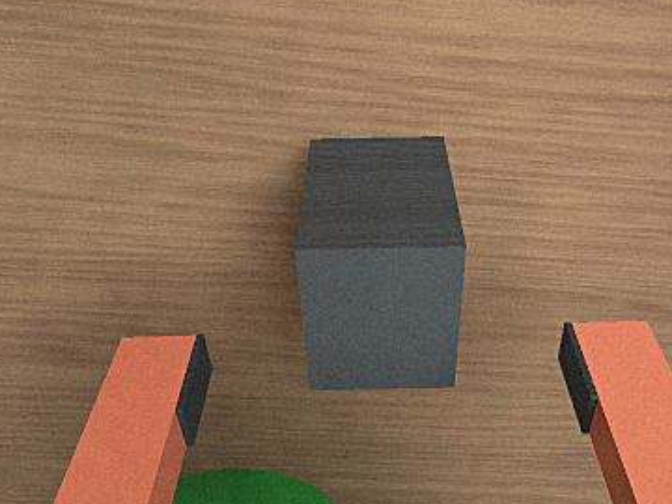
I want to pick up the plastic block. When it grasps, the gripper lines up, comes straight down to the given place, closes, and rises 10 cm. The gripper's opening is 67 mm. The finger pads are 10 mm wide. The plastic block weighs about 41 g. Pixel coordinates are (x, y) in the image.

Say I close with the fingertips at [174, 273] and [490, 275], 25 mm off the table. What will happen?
It's held firmly, and lifts cleanly.
